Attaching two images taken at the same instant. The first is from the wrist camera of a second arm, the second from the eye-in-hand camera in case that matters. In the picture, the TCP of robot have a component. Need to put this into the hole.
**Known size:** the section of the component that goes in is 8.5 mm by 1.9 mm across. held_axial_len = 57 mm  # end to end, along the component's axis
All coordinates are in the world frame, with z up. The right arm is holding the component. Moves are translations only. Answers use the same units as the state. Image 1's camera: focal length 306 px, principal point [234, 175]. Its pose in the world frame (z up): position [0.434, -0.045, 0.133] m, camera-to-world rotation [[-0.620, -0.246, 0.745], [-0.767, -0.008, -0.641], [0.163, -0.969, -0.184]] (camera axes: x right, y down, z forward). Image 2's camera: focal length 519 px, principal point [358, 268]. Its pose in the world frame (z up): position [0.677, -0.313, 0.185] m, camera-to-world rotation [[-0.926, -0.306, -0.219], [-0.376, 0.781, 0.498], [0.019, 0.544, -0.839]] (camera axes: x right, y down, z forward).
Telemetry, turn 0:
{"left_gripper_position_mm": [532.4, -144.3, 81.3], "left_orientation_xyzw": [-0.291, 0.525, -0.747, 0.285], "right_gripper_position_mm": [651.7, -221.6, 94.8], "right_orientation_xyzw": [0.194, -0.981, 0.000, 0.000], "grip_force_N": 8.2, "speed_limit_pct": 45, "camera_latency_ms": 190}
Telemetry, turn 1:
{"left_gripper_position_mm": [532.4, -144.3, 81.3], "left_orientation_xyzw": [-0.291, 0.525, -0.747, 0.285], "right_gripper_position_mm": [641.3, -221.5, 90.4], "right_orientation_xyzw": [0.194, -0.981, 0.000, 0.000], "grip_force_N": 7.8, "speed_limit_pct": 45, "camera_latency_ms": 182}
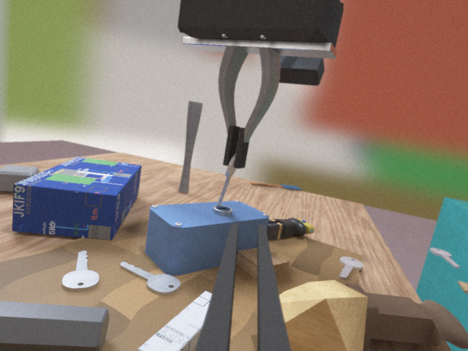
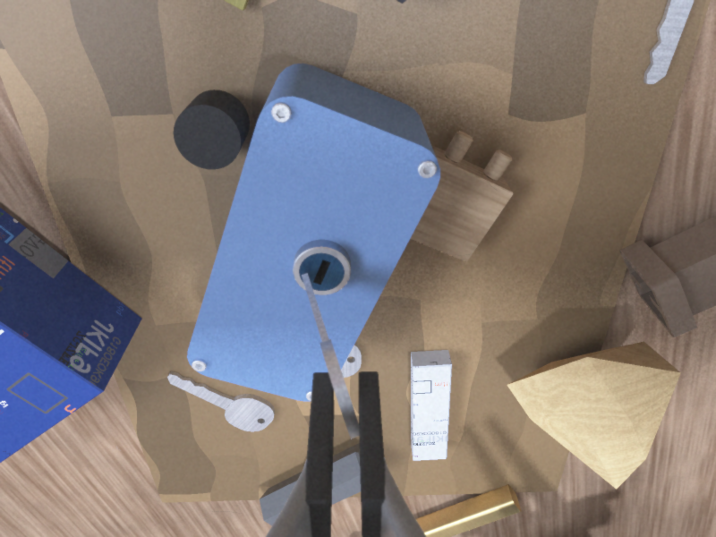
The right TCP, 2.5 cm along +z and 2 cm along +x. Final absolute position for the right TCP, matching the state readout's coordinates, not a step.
[661.3, -221.5, 115.4]
